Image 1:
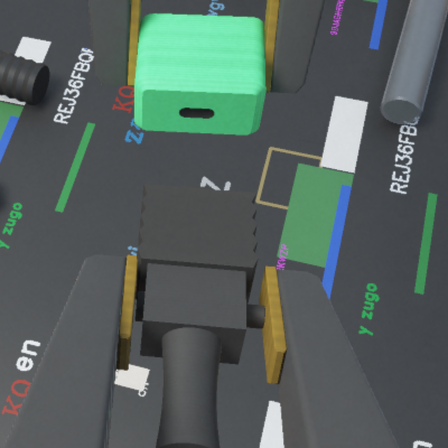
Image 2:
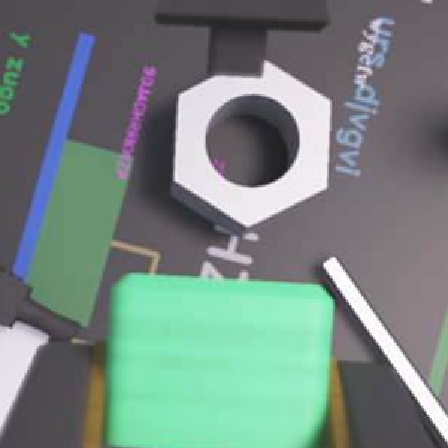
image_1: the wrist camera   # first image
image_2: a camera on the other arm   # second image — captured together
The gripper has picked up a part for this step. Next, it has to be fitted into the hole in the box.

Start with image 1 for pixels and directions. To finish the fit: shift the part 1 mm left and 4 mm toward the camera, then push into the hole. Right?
Not yet. That move goes the wrong way. Swing the part's back end 9 degrees away from the camera, pivoting on its leading end. Shift the part 1 mm left and 4 mm away from the camera. Then push it straight in.
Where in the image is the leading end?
[197, 190]
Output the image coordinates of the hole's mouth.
[196, 113]
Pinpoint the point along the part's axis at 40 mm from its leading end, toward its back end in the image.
[188, 428]
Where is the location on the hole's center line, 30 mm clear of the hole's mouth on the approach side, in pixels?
[190, 269]
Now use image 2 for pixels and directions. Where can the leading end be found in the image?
[234, 76]
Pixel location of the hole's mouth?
[221, 281]
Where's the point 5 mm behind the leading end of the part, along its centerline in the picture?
[239, 20]
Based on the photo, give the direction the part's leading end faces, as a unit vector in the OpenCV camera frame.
[-0.06, 0.98, 0.19]
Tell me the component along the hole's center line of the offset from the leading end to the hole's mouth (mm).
19 mm
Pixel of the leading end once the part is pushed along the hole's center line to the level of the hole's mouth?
[220, 279]
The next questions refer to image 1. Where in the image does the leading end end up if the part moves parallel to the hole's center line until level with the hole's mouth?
[200, 95]
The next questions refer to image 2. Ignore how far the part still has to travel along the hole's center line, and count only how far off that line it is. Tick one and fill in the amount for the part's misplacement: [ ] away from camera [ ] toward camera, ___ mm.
Toward camera, 4 mm
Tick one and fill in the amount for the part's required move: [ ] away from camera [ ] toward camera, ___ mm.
Away from camera, 4 mm
